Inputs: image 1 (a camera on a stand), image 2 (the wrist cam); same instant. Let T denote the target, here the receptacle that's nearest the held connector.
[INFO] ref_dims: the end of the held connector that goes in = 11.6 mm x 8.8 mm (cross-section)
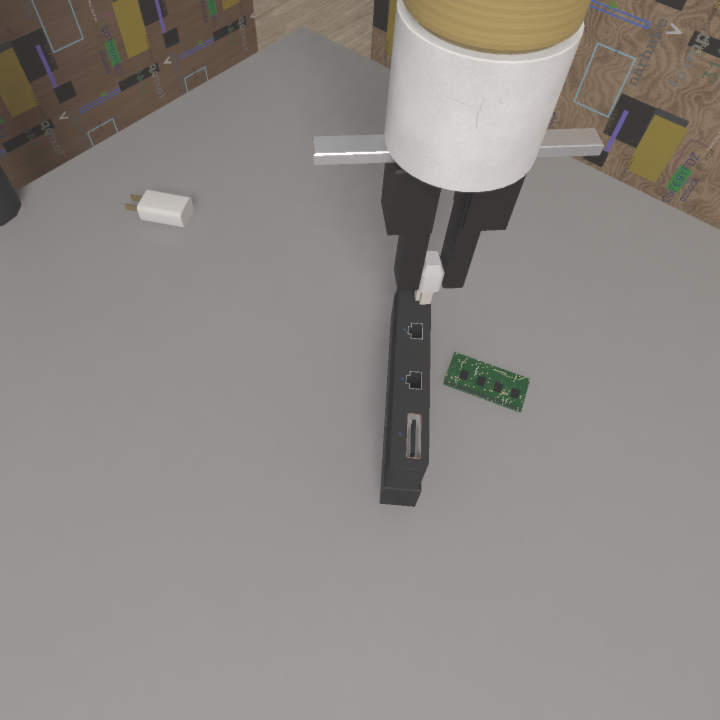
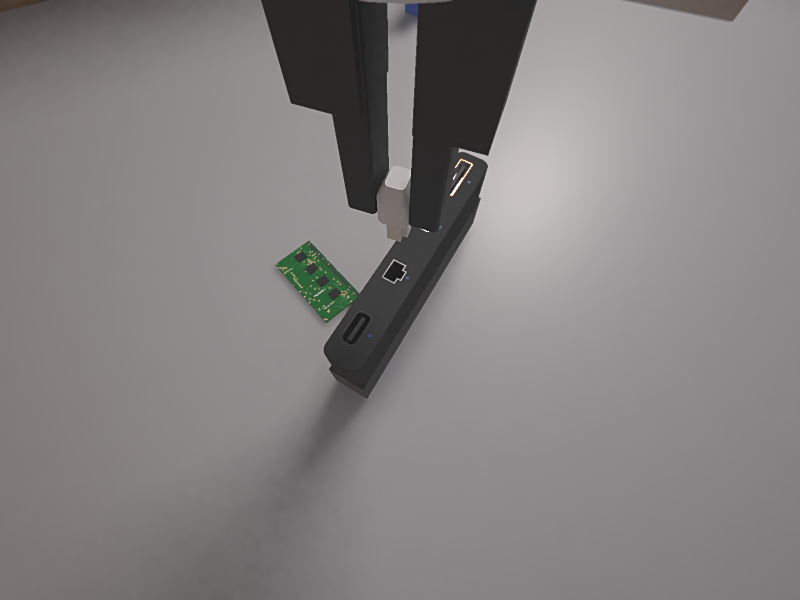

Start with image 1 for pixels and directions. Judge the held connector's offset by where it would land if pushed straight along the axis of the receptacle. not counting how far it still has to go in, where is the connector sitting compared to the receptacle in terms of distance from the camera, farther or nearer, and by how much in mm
nearer, 2.1 mm
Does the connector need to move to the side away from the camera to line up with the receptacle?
Yes
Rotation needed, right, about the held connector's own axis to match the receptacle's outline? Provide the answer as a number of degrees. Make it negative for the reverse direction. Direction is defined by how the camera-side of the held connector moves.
-10.8
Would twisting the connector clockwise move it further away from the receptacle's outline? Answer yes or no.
No
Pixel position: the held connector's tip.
[423, 297]
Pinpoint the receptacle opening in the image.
[417, 331]
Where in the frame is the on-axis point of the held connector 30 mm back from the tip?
[430, 264]
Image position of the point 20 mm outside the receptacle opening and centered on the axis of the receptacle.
[421, 313]
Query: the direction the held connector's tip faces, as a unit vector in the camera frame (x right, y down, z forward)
[-0.05, 0.53, 0.85]
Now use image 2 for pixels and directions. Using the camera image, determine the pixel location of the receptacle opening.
[394, 271]
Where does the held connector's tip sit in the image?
[397, 230]
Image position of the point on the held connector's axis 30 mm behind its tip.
[398, 187]
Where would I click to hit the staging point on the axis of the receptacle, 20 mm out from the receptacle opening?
[393, 253]
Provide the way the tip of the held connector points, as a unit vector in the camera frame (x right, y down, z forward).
[-0.01, 0.40, 0.92]
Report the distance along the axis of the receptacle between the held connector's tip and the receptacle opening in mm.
39.3 mm
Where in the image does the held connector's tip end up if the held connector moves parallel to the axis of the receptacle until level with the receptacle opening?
[397, 269]
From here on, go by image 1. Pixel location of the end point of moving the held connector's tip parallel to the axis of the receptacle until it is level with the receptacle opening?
[415, 333]
